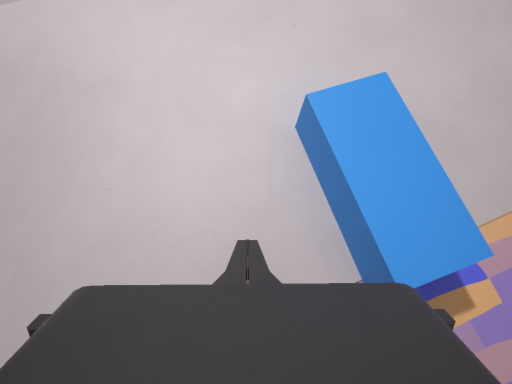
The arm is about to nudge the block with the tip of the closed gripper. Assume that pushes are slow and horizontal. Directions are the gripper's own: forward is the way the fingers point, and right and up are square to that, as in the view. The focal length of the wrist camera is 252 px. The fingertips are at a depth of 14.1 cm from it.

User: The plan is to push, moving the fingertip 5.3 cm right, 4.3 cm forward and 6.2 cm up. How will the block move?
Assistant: It slides, and turns clockwise by about 25° (seen from above).
